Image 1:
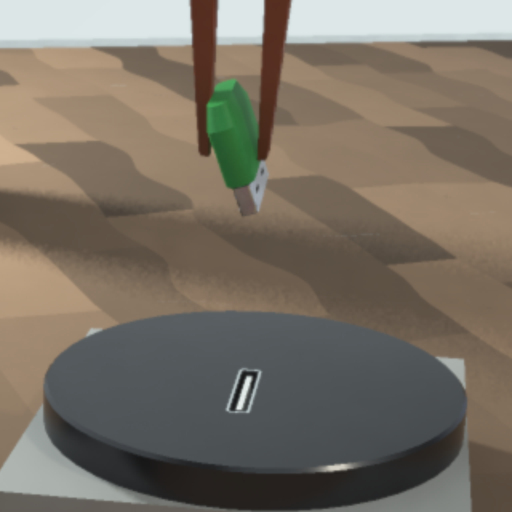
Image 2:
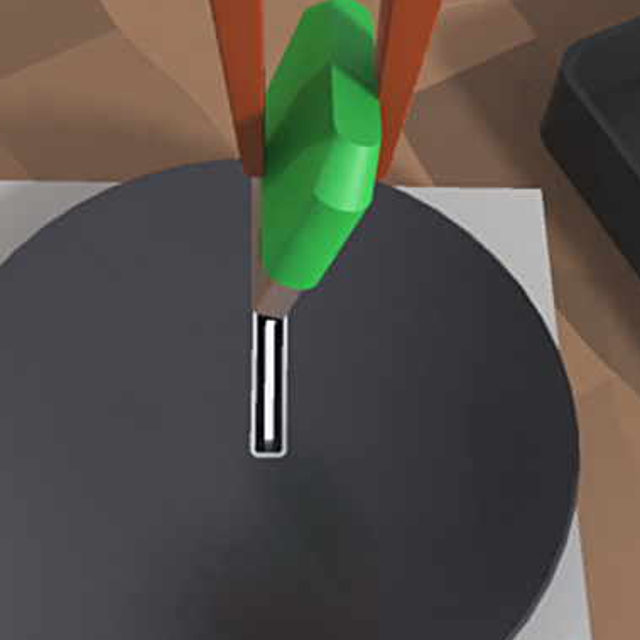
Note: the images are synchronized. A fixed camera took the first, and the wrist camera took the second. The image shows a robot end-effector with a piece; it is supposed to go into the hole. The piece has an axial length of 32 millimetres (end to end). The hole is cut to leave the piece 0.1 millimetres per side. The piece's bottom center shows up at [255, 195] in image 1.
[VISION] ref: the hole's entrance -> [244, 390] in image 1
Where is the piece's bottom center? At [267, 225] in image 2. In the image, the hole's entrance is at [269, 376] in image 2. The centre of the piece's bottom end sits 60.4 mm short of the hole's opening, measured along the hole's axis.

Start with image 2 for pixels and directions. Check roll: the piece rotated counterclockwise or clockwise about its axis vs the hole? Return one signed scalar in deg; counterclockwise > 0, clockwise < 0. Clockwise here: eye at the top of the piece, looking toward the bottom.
0.0
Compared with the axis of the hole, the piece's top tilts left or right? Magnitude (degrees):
Right, 20.0°
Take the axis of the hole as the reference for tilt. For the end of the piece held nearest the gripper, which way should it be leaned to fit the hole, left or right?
left
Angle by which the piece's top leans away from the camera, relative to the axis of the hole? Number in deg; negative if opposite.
5.4
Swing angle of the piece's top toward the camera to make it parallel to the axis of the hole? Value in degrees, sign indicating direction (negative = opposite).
5.4
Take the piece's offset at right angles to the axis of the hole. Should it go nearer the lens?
No
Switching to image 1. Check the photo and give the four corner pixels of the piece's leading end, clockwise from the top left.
[253, 178], [269, 174], [258, 212], [241, 217]
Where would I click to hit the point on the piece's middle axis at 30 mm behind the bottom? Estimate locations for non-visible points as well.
[224, 100]
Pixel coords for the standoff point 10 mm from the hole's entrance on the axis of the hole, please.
[245, 359]
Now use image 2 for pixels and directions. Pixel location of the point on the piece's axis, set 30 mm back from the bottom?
[346, 82]
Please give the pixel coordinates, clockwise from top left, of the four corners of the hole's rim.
[257, 304], [283, 304], [282, 453], [254, 453]
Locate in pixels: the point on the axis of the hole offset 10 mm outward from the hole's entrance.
[269, 353]
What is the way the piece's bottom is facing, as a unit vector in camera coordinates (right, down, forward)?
[-0.37, 0.47, 0.80]
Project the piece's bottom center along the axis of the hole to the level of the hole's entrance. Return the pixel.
[269, 399]
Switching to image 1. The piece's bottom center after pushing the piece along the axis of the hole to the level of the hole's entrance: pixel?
[246, 384]
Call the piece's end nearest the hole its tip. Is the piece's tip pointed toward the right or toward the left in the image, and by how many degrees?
Toward the right, 20.4°
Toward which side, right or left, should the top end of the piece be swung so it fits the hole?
right
